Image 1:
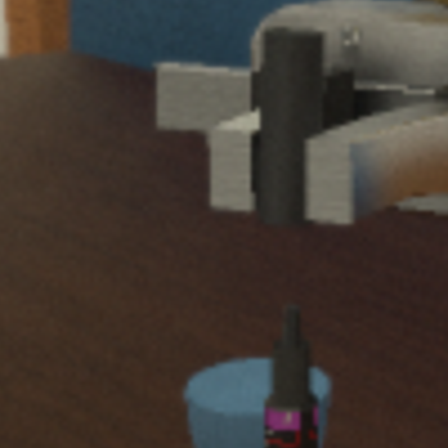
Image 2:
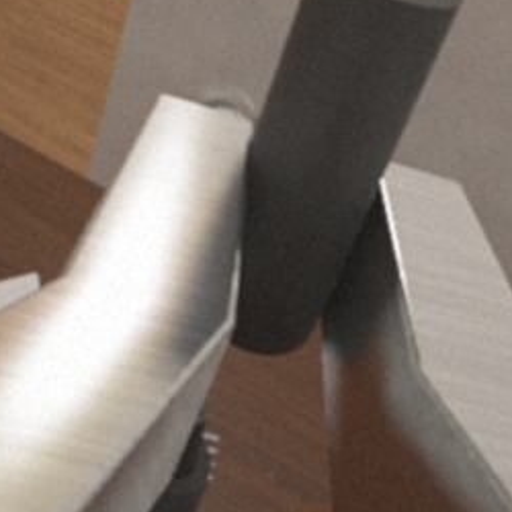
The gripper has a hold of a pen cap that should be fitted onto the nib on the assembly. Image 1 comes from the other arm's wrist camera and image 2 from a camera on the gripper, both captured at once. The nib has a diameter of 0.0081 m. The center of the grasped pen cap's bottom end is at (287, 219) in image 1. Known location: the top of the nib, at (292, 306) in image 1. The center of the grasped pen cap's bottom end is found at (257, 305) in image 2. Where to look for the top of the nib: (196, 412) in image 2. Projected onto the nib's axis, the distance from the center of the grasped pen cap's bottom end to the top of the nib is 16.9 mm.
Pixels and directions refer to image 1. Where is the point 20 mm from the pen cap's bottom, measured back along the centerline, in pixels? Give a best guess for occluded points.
(291, 115)
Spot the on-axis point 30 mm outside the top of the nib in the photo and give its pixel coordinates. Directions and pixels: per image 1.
(293, 154)
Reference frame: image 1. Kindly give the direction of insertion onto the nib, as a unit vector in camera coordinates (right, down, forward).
[-0.06, 0.97, 0.25]
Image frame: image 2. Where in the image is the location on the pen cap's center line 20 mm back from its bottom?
(324, 137)
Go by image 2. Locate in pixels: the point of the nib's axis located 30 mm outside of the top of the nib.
(282, 184)
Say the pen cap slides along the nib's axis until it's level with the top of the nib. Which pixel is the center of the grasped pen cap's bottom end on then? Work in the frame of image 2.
(211, 424)
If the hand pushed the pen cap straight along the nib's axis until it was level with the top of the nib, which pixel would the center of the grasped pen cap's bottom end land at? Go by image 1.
(287, 303)
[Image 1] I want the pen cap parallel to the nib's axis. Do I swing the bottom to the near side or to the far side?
far side
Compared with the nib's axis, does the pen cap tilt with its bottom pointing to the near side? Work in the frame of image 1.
yes
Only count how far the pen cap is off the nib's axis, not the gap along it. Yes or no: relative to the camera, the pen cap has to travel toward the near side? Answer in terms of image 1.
Yes
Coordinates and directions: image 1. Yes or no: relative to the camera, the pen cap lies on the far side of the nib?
Yes
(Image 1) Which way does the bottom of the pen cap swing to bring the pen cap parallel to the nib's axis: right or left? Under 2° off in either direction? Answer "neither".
neither
